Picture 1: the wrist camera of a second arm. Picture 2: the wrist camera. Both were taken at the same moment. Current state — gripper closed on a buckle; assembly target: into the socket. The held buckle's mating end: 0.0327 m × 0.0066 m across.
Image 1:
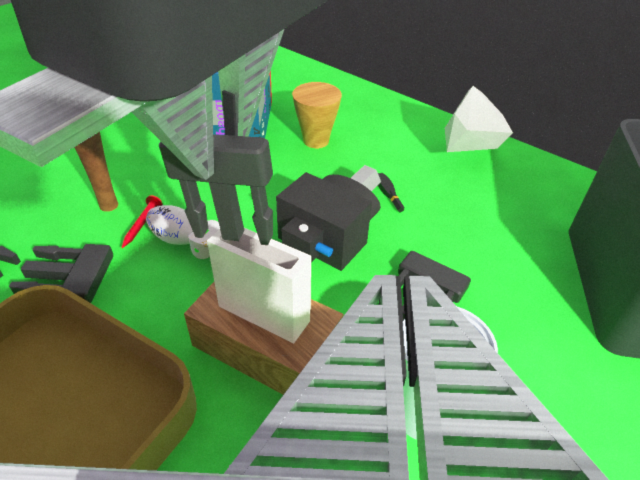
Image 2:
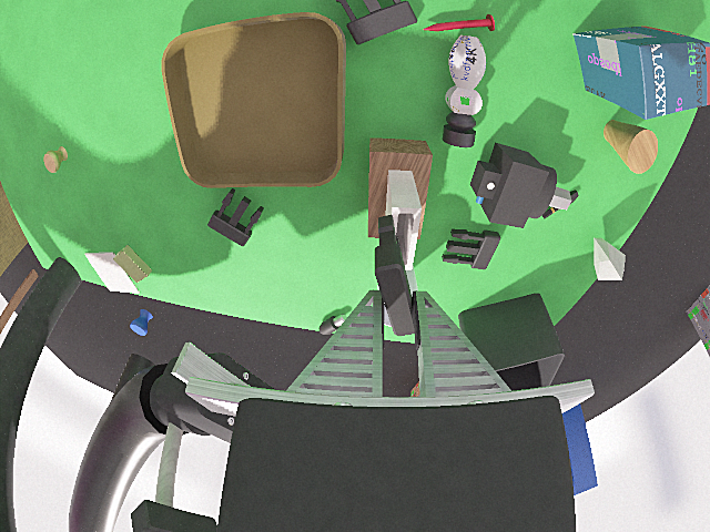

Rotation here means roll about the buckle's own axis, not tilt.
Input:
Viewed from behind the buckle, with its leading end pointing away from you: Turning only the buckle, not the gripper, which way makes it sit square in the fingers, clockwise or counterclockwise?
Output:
clockwise

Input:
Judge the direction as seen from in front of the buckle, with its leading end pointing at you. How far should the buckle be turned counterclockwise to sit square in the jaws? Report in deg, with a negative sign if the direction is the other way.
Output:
+17

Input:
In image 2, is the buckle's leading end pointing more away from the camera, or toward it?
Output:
away
